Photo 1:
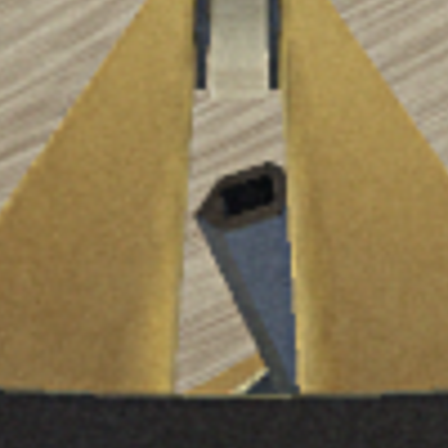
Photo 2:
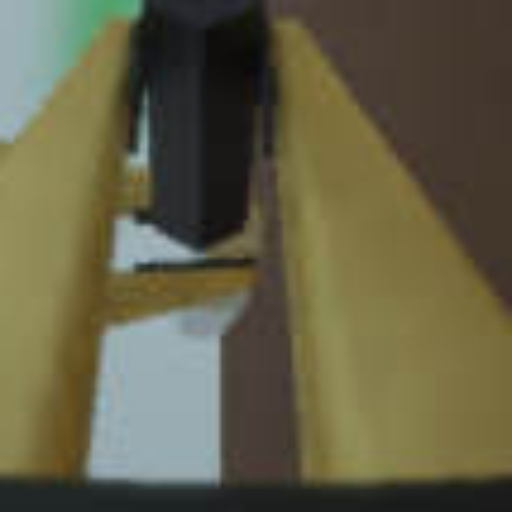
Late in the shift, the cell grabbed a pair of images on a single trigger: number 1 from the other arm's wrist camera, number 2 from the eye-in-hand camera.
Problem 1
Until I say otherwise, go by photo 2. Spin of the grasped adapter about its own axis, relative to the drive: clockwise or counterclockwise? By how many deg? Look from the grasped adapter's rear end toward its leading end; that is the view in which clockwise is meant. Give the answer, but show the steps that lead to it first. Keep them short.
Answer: Across its leading end, its midline runs from x=153, y=207 to x=246, y=208
Matched to the drive, that would run from x=153, y=206 to x=246, y=209
So it's rolled about 1° counterclockwise
=> counterclockwise, 1°
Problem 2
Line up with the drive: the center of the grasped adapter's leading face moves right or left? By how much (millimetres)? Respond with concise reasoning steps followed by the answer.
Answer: Leading end at x=200, y=207, drive at x=241, y=226
Gap along the axis ≈ 12.0 mm
Pushed straight on, it lands at x=197, y=221
Its miss has a component of 44.5 px left
Scale that way ≈ 6.95 px/mm
Offset = 44.5 / 6.95 = 6.4 mm
=> right, 6.4 mm
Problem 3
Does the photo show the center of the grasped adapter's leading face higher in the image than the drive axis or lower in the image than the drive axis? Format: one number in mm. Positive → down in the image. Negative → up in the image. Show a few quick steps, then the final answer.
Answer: Leading end at x=200, y=207, drive at x=241, y=226
Gap along the axis ≈ 12.0 mm
Pushed straight on, it lands at x=197, y=221
Its miss has a component of 5.6 px up in the image
Scale that way ≈ 6.82 px/mm
Offset = 5.6 / 6.82 = 0.8 mm
=> -0.8
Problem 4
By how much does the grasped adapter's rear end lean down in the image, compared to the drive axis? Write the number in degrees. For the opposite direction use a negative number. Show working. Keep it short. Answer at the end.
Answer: Leading end at x=200, y=207
30 mm back along its center line: x=201, y=81
If it were straight, that would be at x=209, y=163
The difference has a component of 85.8 px up in the image
At about 8.7 px/mm, that's 85.8 / 8.7 = 9.9 mm
Its rear end leans asin(9.9 / 30) = 19° that way, so its leading end points down in the image
=> -19
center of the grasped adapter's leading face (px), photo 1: x=247, y=195
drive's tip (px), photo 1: x=237, y=85
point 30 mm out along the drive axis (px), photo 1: x=237, y=273
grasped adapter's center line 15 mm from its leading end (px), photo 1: x=285, y=282
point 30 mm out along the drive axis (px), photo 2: x=258, y=190
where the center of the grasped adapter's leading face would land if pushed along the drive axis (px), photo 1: x=247, y=113
